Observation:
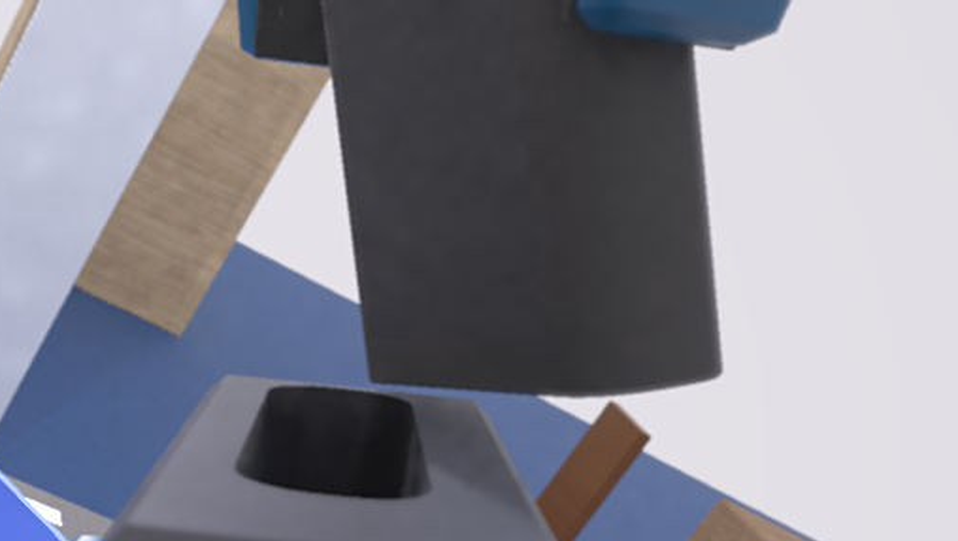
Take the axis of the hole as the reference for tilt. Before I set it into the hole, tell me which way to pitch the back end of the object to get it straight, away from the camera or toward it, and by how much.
Toward the camera by 3°
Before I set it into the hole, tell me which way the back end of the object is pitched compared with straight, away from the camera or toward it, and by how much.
Away from the camera by 3°
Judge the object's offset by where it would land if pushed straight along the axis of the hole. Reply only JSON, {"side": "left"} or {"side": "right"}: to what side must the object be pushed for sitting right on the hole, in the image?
{"side": "left"}
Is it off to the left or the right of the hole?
right
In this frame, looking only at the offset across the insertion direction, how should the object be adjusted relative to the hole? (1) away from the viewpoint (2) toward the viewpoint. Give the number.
2
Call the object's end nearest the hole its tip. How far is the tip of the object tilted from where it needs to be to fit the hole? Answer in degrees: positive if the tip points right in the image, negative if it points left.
+14°
